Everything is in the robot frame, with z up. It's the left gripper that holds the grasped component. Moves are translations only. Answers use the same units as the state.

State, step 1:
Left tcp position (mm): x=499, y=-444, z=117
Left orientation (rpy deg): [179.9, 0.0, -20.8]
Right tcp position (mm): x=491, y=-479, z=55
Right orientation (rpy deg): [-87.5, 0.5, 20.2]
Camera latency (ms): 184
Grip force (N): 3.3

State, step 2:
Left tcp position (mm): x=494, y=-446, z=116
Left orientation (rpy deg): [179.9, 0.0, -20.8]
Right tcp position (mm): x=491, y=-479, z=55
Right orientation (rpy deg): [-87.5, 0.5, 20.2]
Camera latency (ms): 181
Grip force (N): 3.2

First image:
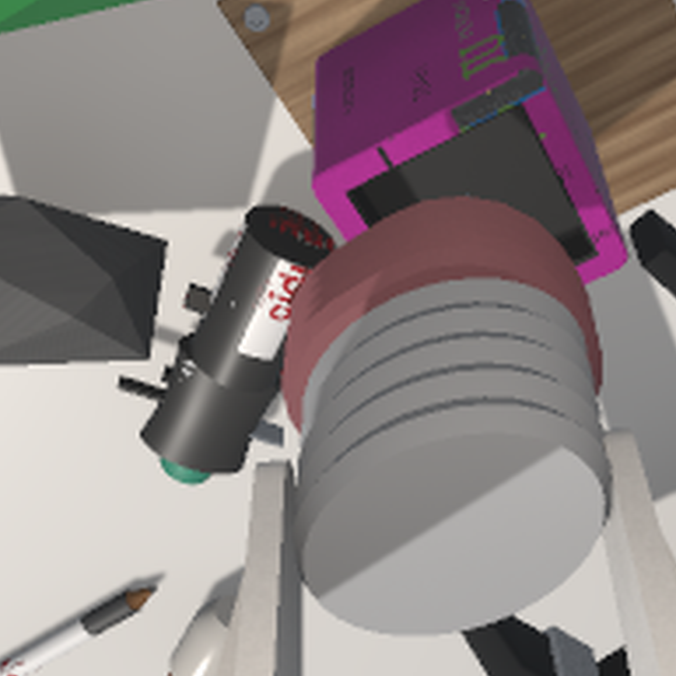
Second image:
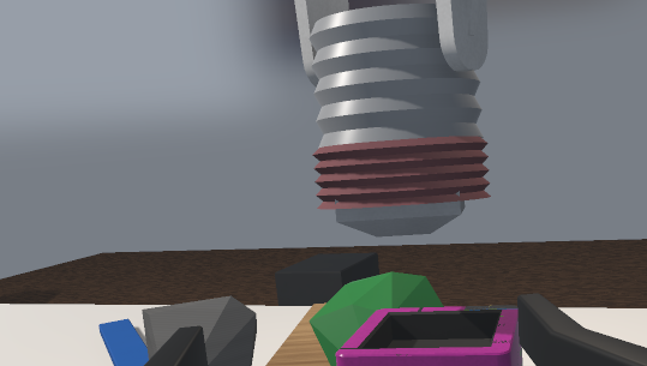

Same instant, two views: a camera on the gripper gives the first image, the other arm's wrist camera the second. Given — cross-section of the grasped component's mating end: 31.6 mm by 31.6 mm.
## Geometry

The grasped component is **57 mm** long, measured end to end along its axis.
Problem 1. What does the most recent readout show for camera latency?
181 ms
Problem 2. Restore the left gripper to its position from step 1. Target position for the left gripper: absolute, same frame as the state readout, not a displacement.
x=499, y=-444, z=117
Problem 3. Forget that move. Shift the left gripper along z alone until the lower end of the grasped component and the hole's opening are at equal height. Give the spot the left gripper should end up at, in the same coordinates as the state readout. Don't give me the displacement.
x=494, y=-446, z=90
